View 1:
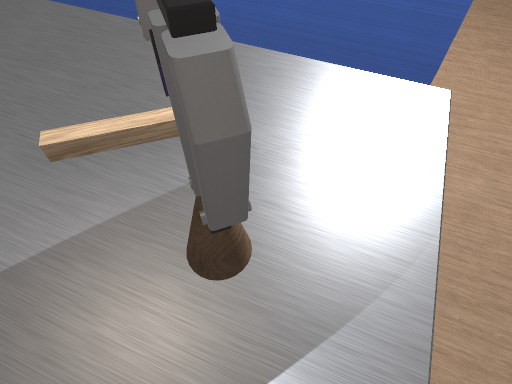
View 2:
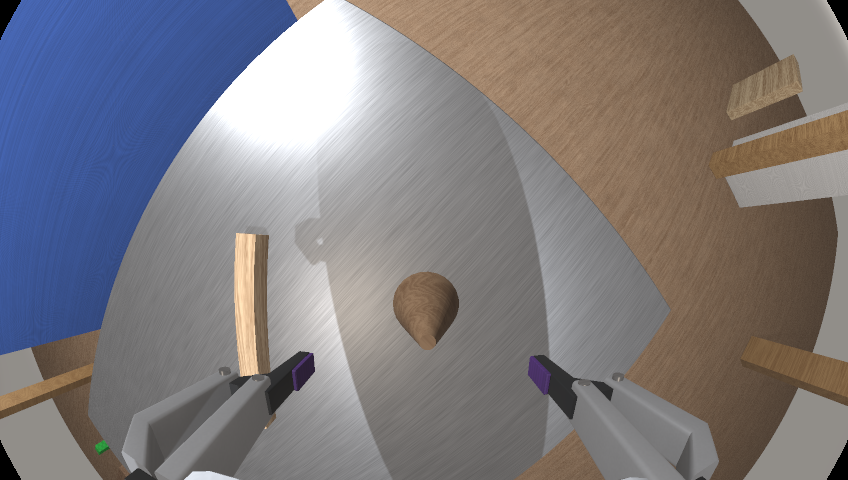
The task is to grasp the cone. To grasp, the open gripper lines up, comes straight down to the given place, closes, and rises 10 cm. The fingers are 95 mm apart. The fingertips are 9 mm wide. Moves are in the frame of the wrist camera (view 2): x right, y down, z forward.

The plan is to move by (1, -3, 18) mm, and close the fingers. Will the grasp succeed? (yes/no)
no
